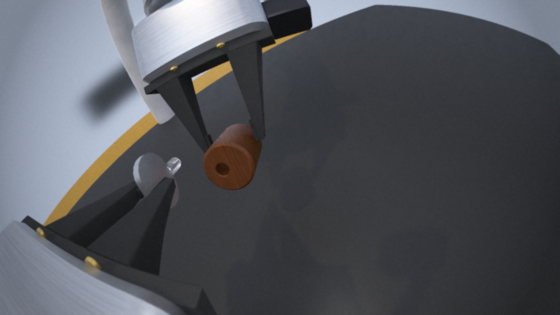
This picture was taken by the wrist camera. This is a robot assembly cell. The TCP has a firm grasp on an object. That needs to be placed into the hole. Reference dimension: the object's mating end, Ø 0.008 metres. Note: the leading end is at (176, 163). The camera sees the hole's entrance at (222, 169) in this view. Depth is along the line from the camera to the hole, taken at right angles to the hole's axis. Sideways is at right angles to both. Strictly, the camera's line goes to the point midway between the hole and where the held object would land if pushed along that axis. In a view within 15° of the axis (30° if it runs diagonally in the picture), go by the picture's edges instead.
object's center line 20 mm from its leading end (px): (158, 179)
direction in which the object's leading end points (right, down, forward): [0.07, -0.42, 0.91]
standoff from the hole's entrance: 2.6 mm
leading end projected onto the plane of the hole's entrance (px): (178, 161)
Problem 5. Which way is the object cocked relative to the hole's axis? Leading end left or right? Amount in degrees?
2° right
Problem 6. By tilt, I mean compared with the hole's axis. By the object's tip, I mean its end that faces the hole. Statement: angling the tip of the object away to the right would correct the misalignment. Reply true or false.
false
